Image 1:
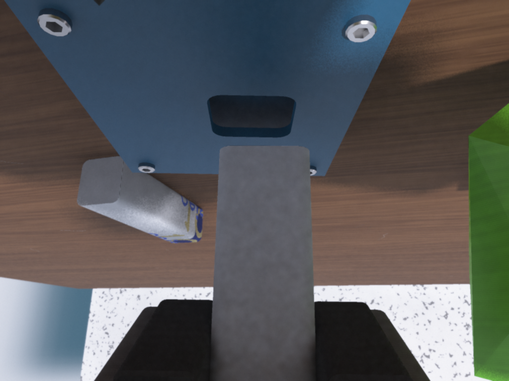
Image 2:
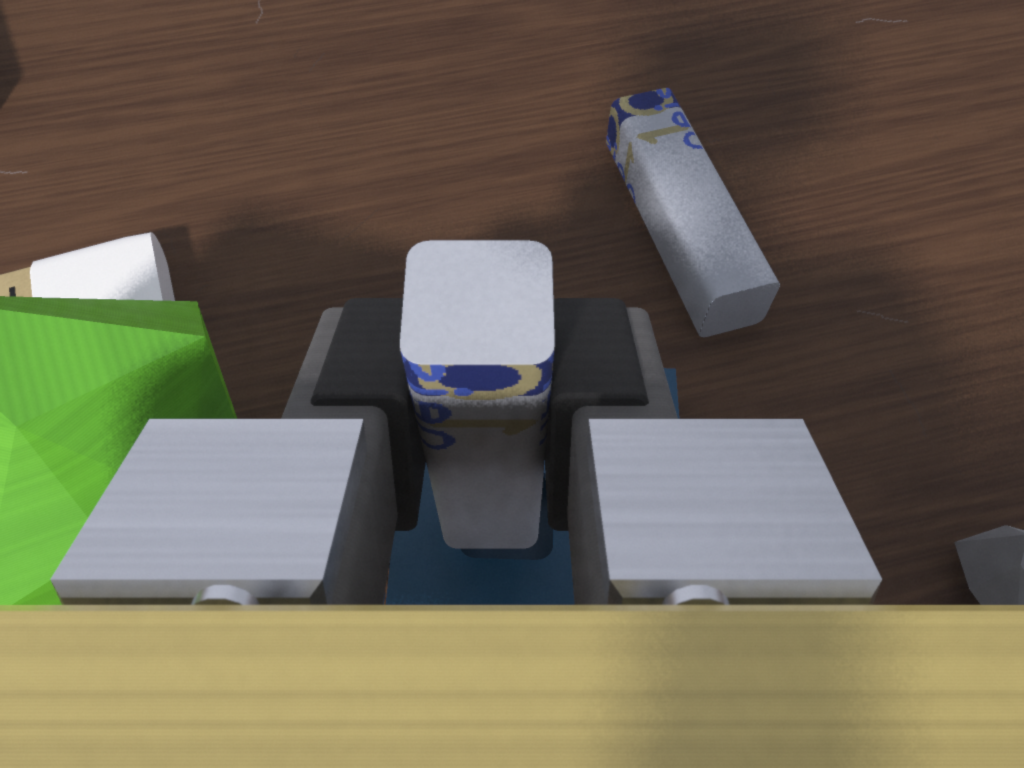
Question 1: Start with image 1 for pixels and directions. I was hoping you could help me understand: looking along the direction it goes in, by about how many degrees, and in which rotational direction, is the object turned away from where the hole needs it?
2° counterclockwise
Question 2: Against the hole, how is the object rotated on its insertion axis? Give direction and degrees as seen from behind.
Anticlockwise 2°
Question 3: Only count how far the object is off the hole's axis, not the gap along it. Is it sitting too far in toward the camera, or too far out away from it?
Too far in toward the camera
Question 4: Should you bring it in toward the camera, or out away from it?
Out away from it
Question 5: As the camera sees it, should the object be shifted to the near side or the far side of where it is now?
the far side
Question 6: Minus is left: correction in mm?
-2.7 mm
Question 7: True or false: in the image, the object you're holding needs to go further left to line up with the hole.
True
